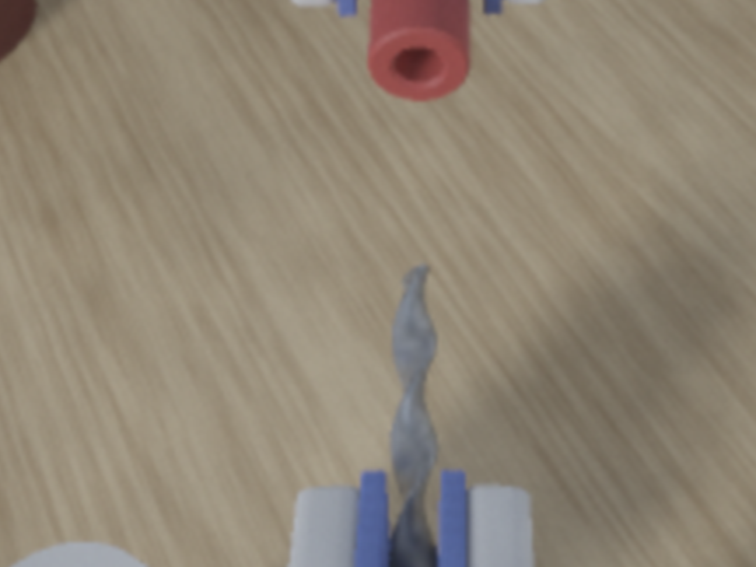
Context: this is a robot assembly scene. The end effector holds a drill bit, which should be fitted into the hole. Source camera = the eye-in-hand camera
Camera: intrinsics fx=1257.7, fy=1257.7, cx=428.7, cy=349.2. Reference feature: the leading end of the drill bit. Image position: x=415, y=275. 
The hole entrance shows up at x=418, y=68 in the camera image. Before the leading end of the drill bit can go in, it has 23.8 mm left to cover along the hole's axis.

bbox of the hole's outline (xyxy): [393, 50, 443, 85]
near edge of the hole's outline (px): x=419, y=50
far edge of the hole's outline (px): x=418, y=85
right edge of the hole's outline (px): x=443, y=68
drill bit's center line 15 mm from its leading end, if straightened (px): x=412, y=424
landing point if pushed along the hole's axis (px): x=418, y=78
